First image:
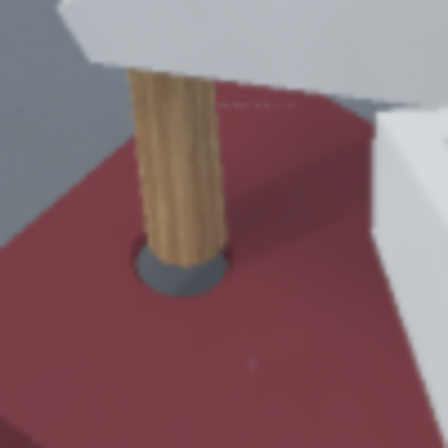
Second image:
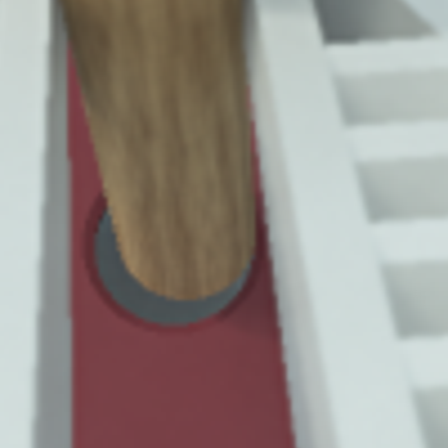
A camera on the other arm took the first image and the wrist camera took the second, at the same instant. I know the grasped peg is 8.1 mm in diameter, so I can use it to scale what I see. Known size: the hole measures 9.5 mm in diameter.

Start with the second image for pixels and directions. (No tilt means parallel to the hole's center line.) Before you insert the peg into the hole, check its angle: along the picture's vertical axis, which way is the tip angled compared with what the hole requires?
Down

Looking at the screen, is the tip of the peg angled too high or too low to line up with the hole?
Too low

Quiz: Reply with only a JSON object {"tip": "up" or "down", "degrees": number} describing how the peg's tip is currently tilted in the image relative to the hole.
{"tip": "down", "degrees": 6}

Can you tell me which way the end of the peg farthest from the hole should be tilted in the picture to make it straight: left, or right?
Right

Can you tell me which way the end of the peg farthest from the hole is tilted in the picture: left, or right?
Left

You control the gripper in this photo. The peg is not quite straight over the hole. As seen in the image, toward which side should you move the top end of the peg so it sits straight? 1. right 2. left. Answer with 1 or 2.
1

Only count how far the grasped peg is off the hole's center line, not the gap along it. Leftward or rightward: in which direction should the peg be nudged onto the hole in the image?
Leftward
